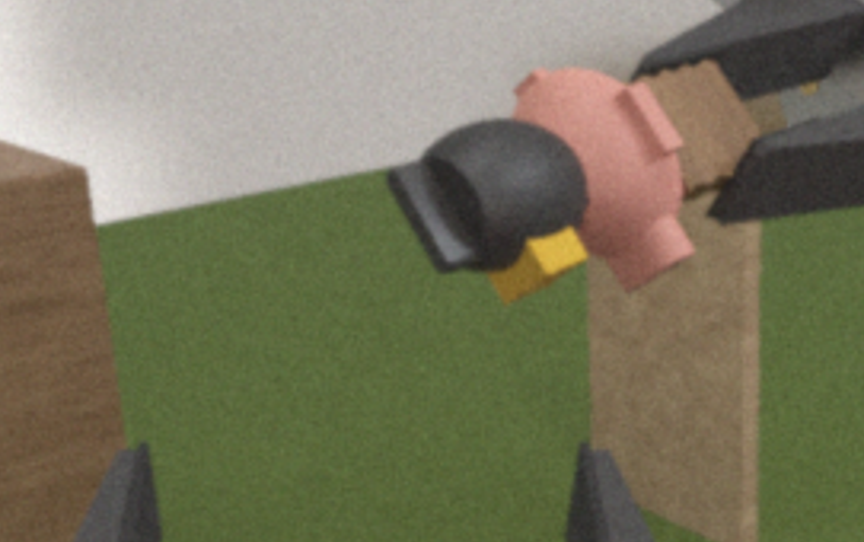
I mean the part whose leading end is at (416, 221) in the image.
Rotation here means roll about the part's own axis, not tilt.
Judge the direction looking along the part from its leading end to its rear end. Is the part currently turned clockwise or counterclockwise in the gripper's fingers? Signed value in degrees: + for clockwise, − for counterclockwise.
21.1
